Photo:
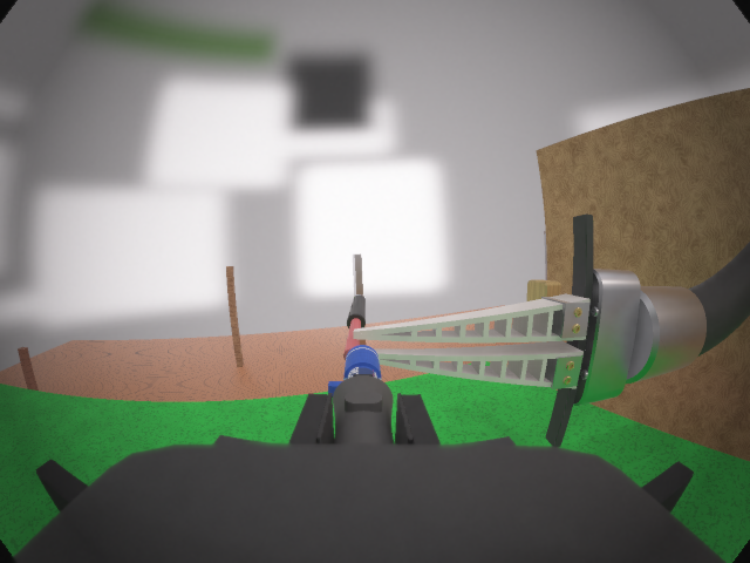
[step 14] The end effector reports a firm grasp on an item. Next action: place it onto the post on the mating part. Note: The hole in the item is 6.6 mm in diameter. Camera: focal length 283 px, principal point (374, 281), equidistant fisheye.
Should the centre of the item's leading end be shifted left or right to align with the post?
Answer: left
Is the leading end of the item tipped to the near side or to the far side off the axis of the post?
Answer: near side
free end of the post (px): (351, 356)
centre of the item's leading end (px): (362, 359)
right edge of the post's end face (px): (358, 357)
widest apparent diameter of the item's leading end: 33 px
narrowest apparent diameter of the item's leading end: 29 px
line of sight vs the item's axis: 24.3°
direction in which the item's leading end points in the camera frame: [-0.05, -0.15, 0.99]
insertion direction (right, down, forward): [-0.03, -0.08, 1.00]
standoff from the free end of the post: 3 mm
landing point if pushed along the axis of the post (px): (362, 357)
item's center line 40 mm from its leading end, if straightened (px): (360, 410)
